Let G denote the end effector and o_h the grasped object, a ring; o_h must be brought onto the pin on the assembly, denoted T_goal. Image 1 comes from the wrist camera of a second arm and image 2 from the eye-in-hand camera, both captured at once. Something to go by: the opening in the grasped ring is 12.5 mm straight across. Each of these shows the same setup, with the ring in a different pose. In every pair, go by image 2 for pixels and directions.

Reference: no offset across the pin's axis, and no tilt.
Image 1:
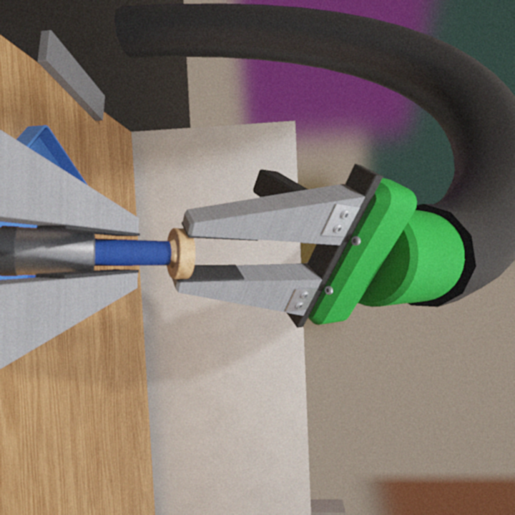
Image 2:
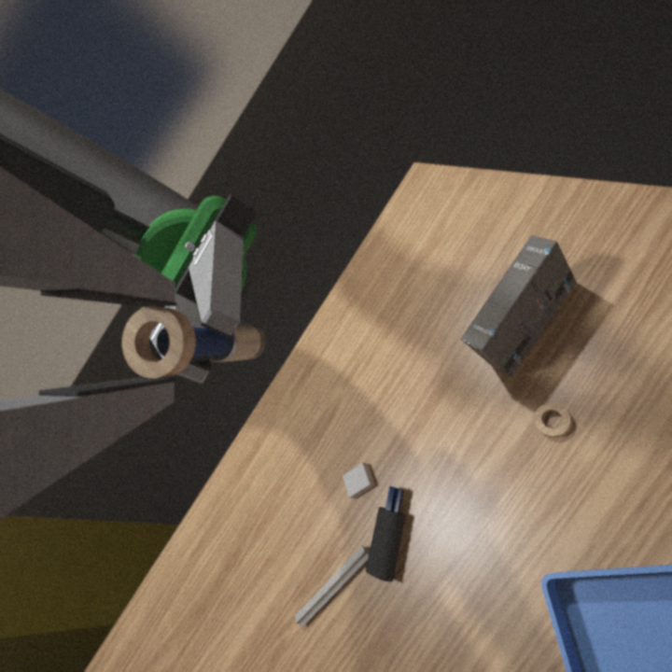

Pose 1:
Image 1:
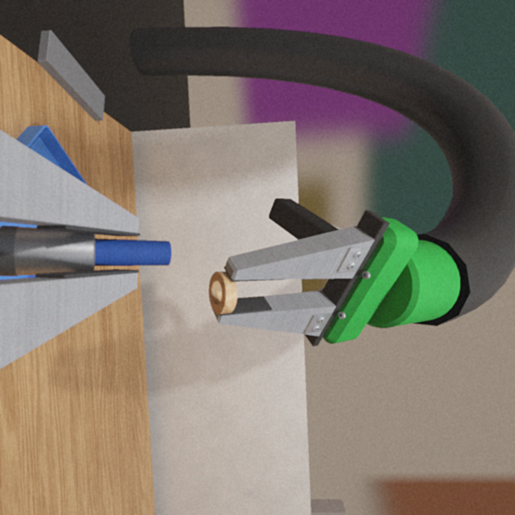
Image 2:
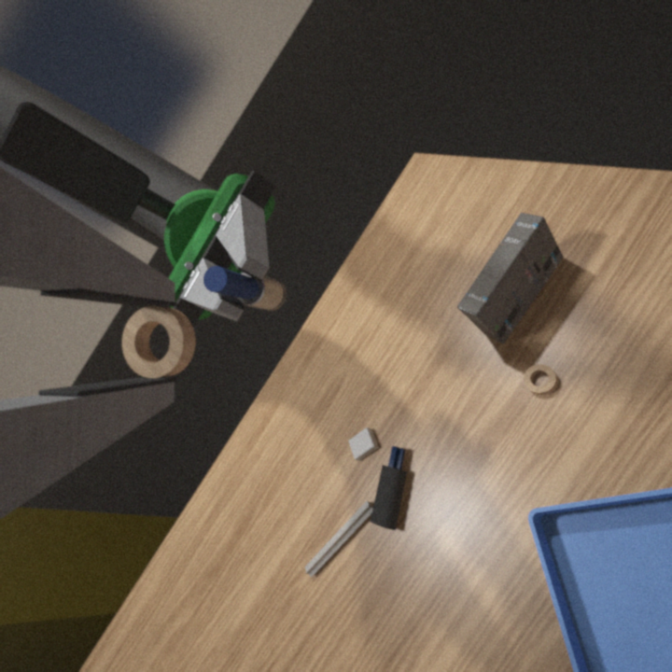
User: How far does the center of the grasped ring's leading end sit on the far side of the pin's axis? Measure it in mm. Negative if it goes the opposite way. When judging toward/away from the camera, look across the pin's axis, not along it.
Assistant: -4.2
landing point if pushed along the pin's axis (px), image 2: (216, 341)

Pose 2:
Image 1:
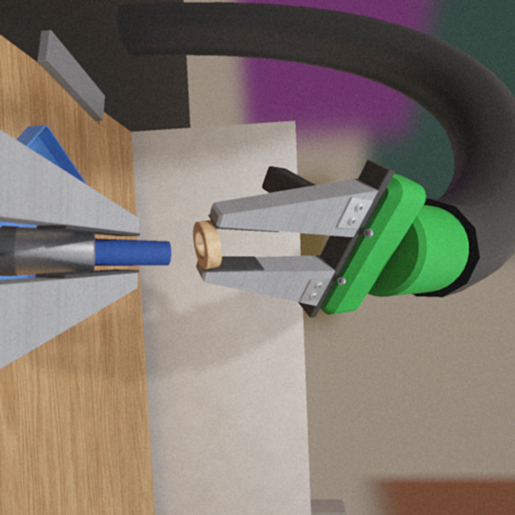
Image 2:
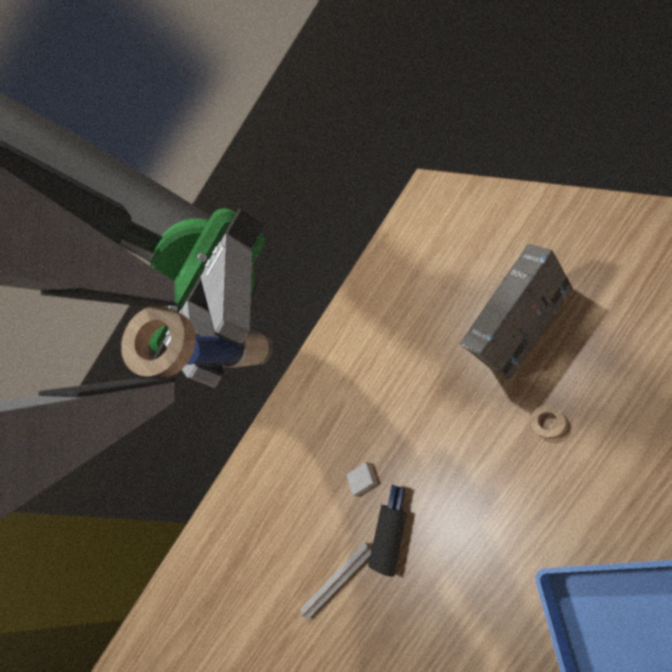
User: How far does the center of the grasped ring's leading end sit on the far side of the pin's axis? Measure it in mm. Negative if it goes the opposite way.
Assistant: -2.9
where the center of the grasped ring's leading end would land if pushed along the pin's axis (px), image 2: (193, 343)
